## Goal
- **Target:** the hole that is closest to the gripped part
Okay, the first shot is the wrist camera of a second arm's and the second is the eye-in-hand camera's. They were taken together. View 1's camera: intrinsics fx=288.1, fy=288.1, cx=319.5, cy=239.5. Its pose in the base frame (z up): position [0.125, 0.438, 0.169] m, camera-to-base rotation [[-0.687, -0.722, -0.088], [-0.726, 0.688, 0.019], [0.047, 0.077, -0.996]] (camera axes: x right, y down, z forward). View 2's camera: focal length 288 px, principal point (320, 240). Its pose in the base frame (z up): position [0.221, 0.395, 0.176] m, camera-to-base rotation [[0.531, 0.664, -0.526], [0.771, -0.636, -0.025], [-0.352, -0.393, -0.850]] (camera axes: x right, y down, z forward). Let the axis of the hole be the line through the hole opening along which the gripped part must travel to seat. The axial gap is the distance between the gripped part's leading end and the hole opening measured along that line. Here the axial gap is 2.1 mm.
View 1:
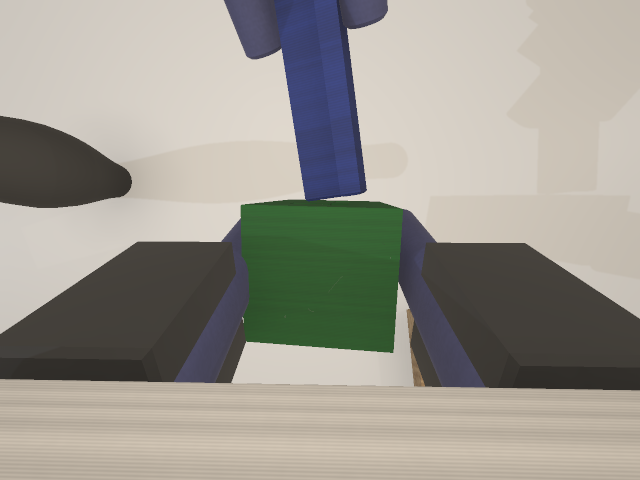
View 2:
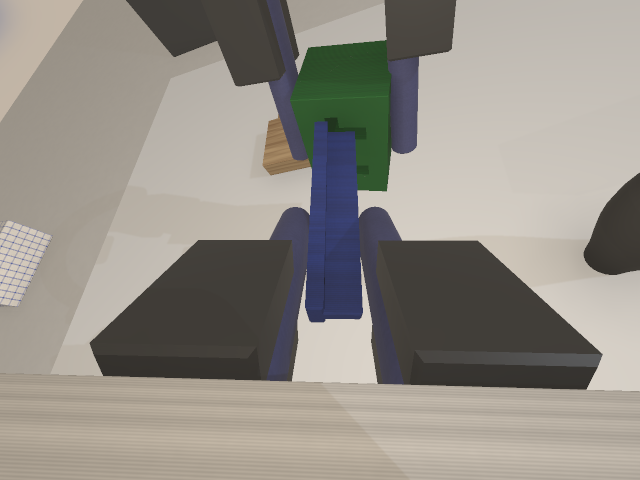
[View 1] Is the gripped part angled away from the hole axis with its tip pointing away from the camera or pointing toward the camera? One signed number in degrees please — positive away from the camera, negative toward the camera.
0
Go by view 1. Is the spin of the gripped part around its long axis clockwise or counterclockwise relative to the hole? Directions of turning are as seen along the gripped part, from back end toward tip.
clockwise
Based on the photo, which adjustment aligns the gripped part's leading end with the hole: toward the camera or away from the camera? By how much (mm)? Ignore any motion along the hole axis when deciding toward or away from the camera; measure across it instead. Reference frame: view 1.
away, 1 mm
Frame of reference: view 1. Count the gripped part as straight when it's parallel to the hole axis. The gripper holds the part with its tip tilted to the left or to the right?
The tip is tilted to the right.
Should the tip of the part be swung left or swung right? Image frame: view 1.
It should be swung left.
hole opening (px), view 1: (319, 203)
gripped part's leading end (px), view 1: (335, 197)
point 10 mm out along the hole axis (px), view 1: (320, 171)
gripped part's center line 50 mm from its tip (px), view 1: (310, 20)
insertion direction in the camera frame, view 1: [-0.02, 0.99, 0.16]
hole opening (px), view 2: (346, 133)
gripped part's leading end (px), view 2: (335, 136)
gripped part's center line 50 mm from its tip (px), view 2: (334, 229)
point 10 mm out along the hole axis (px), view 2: (343, 149)
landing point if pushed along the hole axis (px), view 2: (335, 133)
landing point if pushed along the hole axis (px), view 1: (335, 204)
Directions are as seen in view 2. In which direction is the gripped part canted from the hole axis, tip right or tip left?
left
